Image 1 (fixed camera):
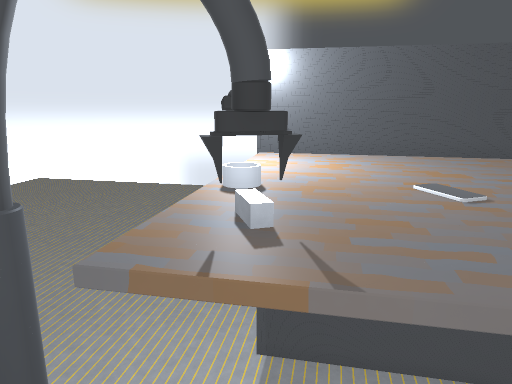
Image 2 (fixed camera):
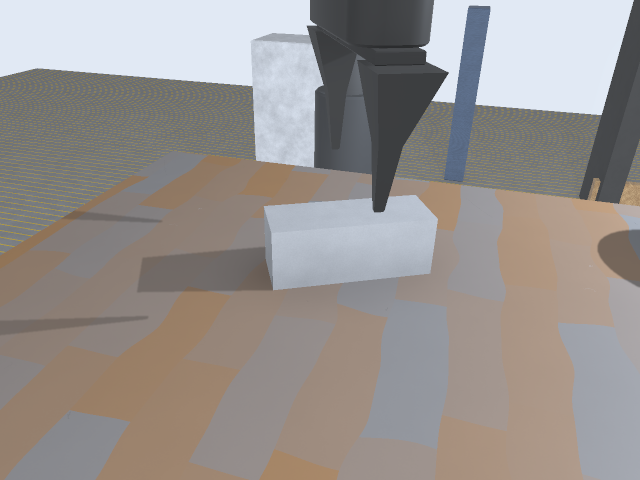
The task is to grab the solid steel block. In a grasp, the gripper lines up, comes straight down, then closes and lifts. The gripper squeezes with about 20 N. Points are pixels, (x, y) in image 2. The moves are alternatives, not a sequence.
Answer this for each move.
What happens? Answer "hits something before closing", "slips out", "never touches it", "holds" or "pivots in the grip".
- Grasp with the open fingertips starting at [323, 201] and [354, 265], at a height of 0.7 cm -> hits something before closing
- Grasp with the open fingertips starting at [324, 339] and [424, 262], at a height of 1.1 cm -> hits something before closing
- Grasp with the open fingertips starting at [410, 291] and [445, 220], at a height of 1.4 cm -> slips out
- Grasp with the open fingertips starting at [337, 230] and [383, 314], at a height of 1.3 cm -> holds
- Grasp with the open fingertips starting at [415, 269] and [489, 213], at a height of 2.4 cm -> never touches it
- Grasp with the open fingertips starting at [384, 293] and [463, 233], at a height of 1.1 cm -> slips out
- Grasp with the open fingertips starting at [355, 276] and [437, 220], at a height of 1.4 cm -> slips out
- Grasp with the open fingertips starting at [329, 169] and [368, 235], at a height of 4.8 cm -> never touches it
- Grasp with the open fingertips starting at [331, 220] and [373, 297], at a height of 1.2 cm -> holds
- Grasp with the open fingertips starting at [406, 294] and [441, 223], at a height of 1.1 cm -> slips out
